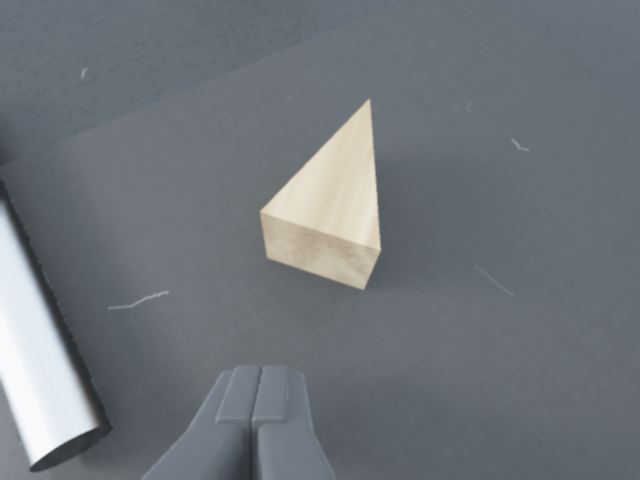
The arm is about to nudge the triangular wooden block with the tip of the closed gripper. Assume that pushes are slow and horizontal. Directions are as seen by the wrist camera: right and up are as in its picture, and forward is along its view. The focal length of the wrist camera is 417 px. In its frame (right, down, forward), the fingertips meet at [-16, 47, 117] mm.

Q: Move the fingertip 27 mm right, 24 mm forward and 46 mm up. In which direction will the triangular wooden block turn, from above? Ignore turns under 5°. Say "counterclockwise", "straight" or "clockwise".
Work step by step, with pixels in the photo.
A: The push goes from [262, 406] to [352, 241].
In the photo, it goes mostly up.
The center of mass is at [333, 209].
The push's line passes right of the center of mass.
Pushing up, right of the center of mass, turns it counterclockwise.
Answer: counterclockwise

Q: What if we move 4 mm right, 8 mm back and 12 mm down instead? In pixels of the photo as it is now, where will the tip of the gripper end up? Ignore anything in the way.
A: [274, 465]

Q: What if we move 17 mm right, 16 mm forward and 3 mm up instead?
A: [322, 377]

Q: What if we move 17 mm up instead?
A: [262, 347]
